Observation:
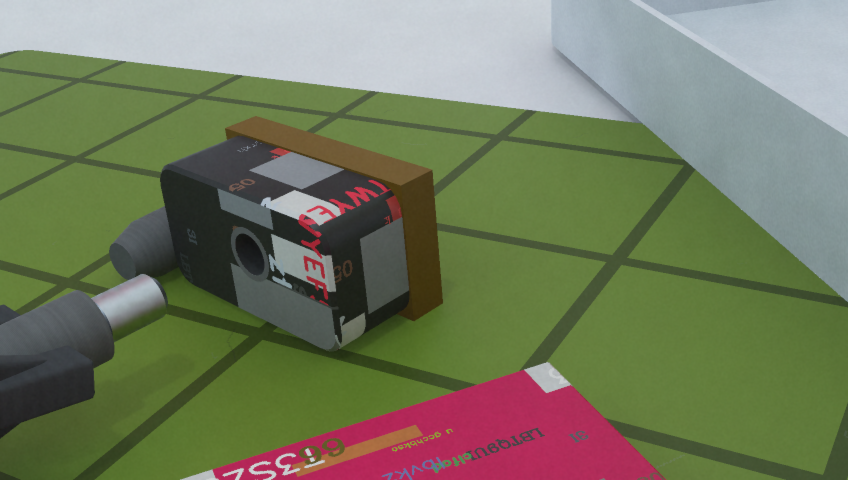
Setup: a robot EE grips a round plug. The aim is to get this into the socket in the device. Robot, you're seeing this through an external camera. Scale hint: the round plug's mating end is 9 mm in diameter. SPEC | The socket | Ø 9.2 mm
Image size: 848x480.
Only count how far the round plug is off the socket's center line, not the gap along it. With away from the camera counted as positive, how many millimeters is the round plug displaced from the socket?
-1.0 mm
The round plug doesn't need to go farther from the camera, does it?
Yes, it does.
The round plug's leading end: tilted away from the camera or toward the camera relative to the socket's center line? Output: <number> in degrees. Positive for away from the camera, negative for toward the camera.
0
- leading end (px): [157, 293]
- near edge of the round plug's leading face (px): [164, 289]
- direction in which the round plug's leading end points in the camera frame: [0.68, -0.38, 0.62]
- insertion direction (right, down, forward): [0.68, -0.38, 0.62]
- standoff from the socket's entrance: 21.8 mm
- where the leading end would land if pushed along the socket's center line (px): [249, 247]
